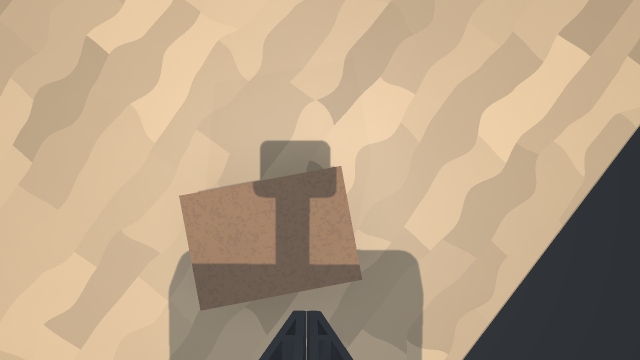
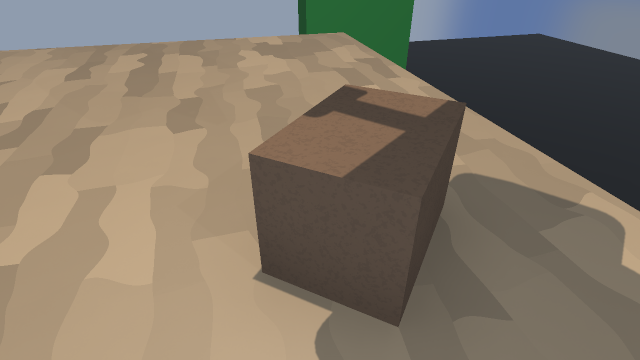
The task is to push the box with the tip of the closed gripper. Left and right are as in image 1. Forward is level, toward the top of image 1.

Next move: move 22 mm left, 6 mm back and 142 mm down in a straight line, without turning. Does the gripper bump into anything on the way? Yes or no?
Yes
